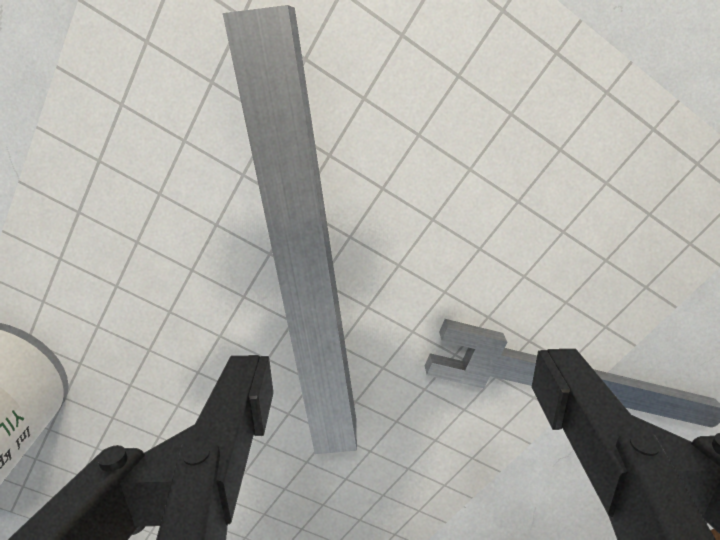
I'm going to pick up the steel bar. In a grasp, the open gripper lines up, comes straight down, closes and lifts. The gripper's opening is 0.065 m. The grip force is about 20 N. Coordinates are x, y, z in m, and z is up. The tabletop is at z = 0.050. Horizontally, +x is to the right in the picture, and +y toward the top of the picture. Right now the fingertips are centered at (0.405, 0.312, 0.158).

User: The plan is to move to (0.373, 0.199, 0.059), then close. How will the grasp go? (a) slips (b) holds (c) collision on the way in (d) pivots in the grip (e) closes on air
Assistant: d
